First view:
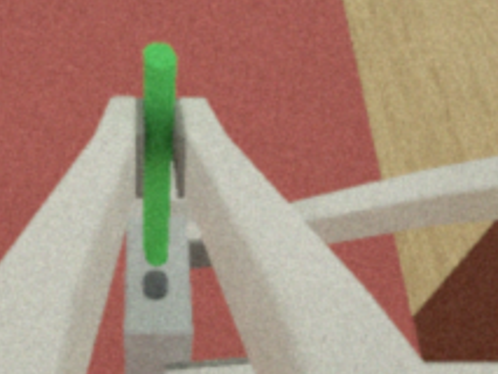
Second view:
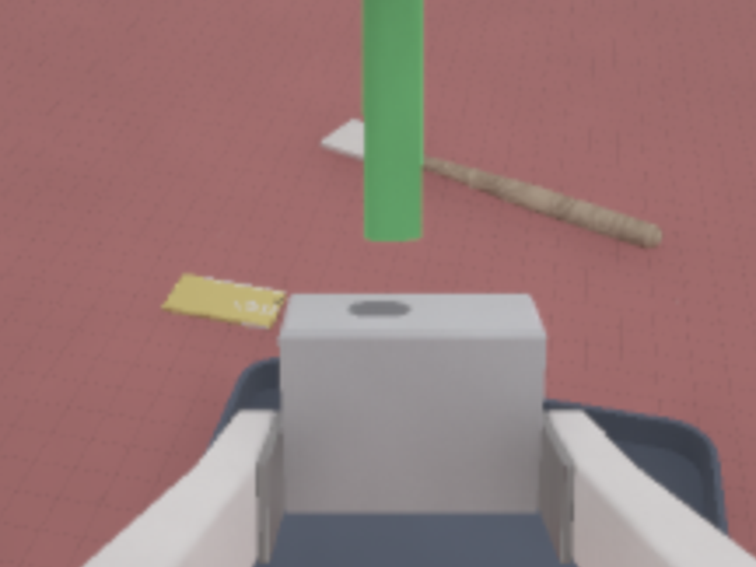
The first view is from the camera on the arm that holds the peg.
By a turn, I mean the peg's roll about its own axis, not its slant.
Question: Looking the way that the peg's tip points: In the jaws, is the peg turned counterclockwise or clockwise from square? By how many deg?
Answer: Counterclockwise, 14.5°
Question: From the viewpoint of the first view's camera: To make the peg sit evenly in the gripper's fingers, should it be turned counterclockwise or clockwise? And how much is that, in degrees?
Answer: Clockwise, 14.5°
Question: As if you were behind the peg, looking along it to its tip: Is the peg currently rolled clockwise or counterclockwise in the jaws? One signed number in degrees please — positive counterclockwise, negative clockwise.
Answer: 14.5
